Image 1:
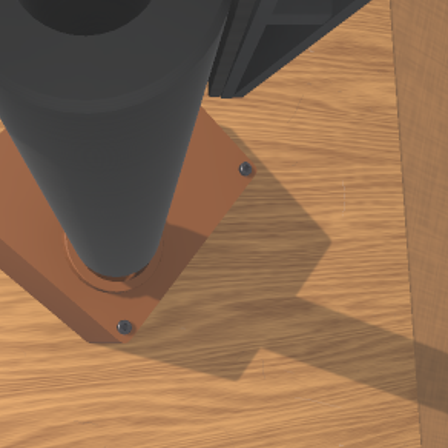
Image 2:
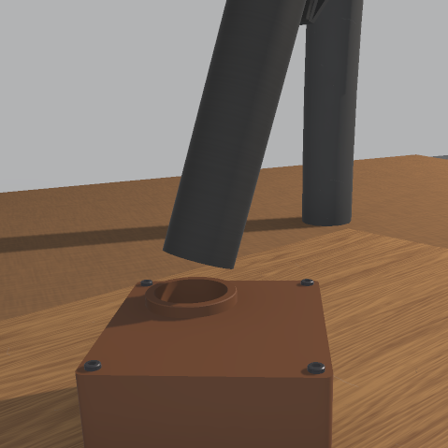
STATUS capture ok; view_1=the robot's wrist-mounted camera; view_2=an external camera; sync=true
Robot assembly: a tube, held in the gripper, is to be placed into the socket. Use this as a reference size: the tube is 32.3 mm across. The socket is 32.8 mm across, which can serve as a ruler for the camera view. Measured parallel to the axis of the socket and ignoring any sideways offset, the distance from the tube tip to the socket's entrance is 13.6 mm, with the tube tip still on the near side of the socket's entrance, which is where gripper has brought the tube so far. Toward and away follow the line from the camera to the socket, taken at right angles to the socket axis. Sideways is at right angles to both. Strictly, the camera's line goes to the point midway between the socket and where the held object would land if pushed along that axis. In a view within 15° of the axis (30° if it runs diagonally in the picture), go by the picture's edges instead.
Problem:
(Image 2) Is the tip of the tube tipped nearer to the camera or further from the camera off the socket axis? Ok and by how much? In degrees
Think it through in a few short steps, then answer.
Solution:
If it were straight, the tube would be seen about 74° from end-on
It's seen about 85° from end-on
Its rear end leans 85 - 74 = 11° further from the camera, so its tip points nearer to the camera
So: 11° nearer
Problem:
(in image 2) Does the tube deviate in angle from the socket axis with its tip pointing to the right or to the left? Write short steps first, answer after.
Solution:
Tip at [198, 259]
50 mm back along its center line: [227, 147]
If it were straight, that would be at [192, 143]
The difference has a component of 35.8 px to the right
At about 2.37 px/mm, that's 35.8 / 2.37 = 15.1 mm
Its rear end leans asin(15.1 / 50) = 18° that way, so its tip points to the left
So: left
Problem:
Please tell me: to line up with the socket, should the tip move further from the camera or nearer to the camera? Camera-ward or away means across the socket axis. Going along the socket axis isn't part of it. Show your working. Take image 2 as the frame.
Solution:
Image 2: tip at [198, 259], socket at [190, 290]
Image 1: tip at [116, 232], socket at [116, 239]
Let g be the gap along the axis, d the offset away from image 2's camera, and s the offset to the right in image 2
s ≈ 3.9 mm
In image 2 it looks 13.7 mm out along the axis: 0.95 g + 0.33 d = 13.7
In image 1 it looks 1.3 mm out along the axis: 0.37 g - 0.82 d - 0.43 s = 1.3
Solving: g = 13.6 mm, d = 2.5 mm
So: nearer
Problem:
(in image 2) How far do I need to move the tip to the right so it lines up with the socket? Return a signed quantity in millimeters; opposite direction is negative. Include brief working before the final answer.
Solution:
Tip at [198, 259], socket at [190, 290]
Gap along the axis ≈ 13.6 mm
Pushed straight in, it lands at [199, 288]
Its miss has a component of 8.8 px to the right
Scale that way ≈ 2.25 px/mm
Offset = 8.8 / 2.25 = 3.9 mm
So: -3.9
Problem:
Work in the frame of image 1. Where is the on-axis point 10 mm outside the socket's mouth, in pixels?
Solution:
[124, 234]
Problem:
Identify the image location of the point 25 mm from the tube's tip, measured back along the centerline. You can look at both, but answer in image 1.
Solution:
[114, 214]
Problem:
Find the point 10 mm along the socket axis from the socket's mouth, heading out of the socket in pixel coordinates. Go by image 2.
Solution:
[189, 269]
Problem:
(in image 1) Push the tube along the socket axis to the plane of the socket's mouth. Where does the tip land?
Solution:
[104, 239]
